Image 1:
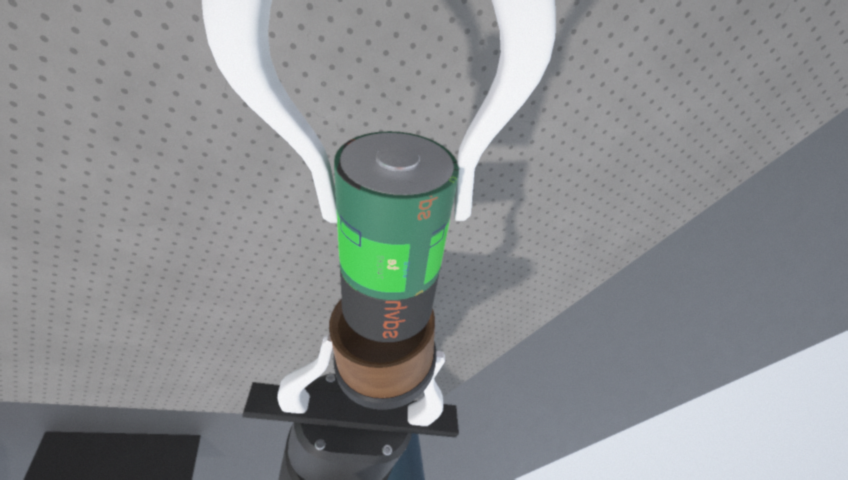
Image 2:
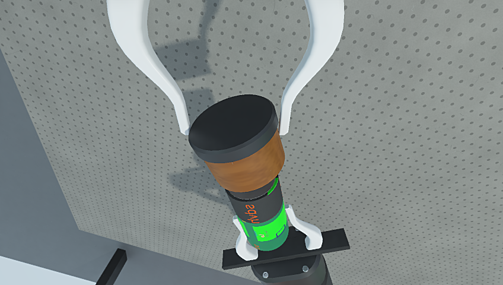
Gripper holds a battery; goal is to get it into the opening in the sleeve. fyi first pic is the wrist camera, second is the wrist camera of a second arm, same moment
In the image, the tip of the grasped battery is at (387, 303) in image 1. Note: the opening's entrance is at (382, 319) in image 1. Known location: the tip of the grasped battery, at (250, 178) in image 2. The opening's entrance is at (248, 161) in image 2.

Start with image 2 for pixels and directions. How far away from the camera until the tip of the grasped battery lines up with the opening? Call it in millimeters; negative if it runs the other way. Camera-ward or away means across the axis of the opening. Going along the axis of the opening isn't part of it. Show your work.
Image 2: tip at (250, 178), opening at (248, 161)
Image 1: tip at (387, 303), opening at (382, 319)
Let g be the gap along the axis, d the offset away from image 2's camera, and s the offset to the right in image 2
s ≈ -3.1 mm
In image 2 it looks 9.5 mm out along the axis: 0.73 g - 0.69 d - 0.01 s = 9.5
In image 1 it looks 5.5 mm out along the axis: 0.59 g + 0.72 d + 0.35 s = 5.5
Solving: g = 12.2 mm, d = -0.8 mm
Answer: 0.8
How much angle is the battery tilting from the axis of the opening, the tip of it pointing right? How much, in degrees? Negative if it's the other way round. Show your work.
Tip at (250, 178)
50 mm back along its center line: (264, 221)
If it were straight, that would be at (270, 220)
The difference has a component of 6.0 px left
At about 1.37 px/mm, that's 6.0 / 1.37 = 4.4 mm
Its back end leans asin(4.4 / 50) = 5° that way, so its tip points right
Answer: 5
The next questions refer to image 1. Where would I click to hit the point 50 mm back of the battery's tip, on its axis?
(395, 194)
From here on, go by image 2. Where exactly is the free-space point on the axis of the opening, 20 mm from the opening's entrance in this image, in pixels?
(258, 182)
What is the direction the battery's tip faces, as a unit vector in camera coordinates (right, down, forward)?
[-0.20, -0.74, -0.64]
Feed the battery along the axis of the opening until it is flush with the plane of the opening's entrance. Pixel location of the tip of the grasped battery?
(244, 164)
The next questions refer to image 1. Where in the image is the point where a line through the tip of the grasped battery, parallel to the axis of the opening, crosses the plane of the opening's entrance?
(389, 323)
